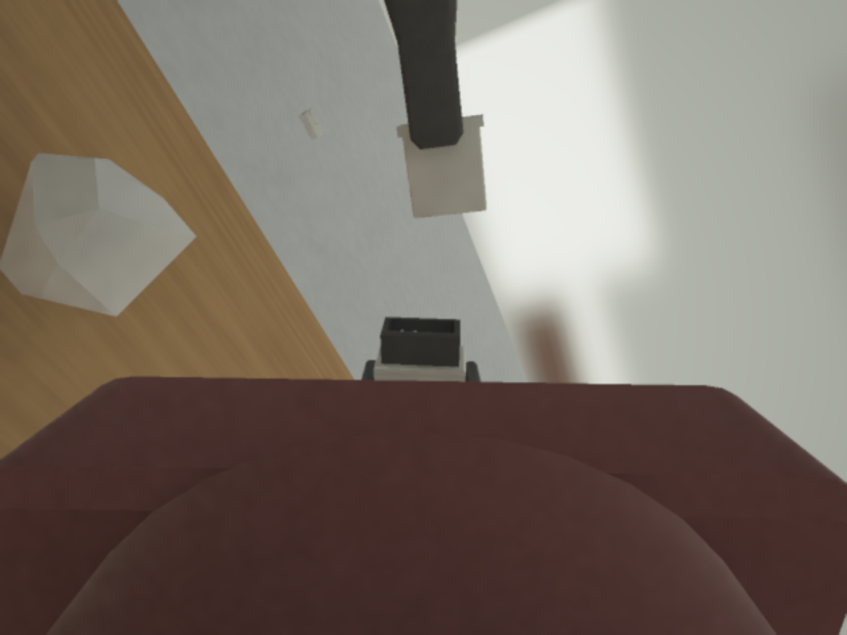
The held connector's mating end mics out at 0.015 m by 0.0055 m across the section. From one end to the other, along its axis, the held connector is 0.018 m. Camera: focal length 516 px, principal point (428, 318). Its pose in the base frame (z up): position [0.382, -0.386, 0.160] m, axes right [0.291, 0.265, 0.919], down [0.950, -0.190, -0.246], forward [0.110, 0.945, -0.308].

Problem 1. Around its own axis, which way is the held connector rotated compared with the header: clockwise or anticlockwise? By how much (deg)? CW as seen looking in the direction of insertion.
2.4 degrees clockwise

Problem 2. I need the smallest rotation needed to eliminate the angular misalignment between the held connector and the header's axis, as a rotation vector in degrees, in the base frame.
[-1, 8, 3]
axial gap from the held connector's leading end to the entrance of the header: 26.9 mm
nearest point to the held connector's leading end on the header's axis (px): (422, 211)

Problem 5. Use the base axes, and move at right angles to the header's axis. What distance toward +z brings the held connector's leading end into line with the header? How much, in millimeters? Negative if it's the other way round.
-5.4
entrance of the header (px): (421, 325)
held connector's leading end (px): (450, 211)

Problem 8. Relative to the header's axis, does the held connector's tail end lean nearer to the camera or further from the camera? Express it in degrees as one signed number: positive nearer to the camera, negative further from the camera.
-4.1

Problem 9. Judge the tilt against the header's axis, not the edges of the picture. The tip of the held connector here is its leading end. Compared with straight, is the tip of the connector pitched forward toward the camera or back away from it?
The tip is pitched forward toward the camera.

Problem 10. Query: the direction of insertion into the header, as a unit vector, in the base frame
[0.89, 0.27, -0.37]

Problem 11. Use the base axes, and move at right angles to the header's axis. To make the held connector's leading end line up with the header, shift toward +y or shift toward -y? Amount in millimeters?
1.5 mm -y
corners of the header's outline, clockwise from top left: (390, 318), (454, 321), (454, 333), (386, 330)

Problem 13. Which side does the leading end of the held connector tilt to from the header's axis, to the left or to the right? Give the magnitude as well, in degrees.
8.0 degrees right

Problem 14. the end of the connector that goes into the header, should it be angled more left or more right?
left
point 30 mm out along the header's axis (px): (422, 196)
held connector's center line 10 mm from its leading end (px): (445, 162)
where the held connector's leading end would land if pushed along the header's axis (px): (447, 326)

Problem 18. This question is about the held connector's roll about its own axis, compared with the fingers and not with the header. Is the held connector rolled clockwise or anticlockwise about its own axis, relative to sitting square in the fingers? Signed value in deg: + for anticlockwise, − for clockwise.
-2.4
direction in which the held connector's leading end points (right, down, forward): [0.13, 0.91, 0.40]
